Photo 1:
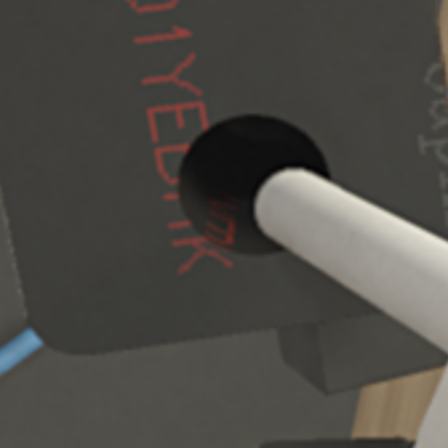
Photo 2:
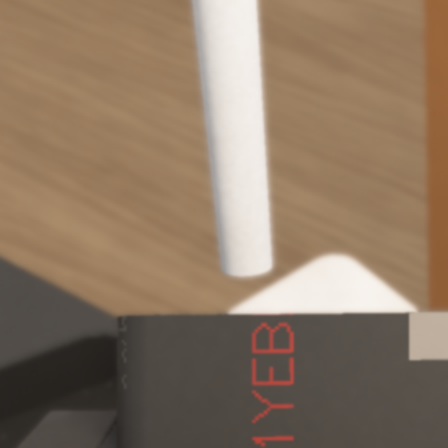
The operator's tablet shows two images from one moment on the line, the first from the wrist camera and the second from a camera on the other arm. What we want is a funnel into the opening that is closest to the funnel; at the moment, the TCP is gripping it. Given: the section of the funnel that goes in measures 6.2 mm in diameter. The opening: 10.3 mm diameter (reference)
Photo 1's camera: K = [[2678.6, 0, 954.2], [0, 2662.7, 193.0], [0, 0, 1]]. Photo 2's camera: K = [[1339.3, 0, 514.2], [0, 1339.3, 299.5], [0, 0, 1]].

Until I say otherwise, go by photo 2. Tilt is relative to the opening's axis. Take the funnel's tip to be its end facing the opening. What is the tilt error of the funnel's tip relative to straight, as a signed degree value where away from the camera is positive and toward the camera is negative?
+24°
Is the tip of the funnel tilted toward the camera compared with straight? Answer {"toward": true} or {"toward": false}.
{"toward": false}
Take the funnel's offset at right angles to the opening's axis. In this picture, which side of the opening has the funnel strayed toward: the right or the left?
It has strayed toward the left.
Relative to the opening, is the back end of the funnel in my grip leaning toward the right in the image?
No
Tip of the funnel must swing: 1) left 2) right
1
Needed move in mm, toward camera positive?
-2.5 mm
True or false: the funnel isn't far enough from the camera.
True
